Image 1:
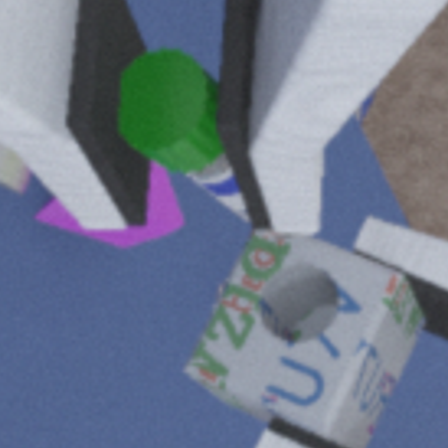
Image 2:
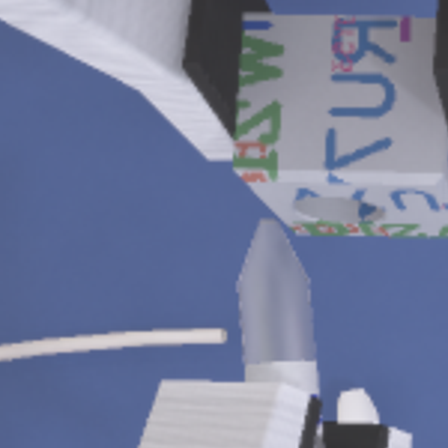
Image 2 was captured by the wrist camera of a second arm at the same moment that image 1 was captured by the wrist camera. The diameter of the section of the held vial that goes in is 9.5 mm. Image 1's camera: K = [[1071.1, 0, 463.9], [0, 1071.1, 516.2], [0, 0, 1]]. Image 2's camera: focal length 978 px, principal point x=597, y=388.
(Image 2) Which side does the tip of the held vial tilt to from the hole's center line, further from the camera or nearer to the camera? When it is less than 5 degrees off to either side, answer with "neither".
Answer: neither
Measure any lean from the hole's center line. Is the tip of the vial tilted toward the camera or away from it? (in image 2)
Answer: toward
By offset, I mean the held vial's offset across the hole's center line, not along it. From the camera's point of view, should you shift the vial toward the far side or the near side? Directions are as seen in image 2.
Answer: The near side
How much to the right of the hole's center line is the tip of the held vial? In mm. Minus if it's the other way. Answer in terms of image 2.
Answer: -9.2
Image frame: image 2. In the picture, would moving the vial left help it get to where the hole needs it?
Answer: No
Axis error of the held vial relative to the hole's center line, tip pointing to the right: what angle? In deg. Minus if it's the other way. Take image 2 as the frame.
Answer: -8
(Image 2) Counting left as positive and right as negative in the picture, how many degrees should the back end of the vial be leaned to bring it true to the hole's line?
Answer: 8°
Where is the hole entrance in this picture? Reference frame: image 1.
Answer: x=297, y=301
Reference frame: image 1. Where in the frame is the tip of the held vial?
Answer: x=307, y=227
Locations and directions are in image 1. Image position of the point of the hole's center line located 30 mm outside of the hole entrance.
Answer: x=229, y=213
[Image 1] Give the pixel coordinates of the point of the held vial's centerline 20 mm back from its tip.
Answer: x=246, y=174
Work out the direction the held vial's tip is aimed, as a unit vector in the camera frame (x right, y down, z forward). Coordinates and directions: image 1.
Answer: [0.26, 0.09, 0.96]
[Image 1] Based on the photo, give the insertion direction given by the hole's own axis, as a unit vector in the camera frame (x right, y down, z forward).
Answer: [0.12, 0.15, 0.98]
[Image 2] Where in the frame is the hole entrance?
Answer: x=339, y=212
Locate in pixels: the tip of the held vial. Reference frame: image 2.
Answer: x=268, y=221
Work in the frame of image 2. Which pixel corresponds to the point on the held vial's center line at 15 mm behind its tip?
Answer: x=277, y=327
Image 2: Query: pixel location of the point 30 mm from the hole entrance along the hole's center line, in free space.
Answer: x=326, y=432
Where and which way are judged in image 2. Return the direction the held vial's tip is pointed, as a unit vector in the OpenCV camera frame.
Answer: [-0.10, -0.99, 0.04]
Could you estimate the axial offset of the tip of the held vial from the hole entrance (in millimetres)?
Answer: 0.3
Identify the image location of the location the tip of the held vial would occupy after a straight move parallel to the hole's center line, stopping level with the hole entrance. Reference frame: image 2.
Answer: x=268, y=218
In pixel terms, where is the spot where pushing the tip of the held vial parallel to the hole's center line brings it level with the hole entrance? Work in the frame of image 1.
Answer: x=308, y=228
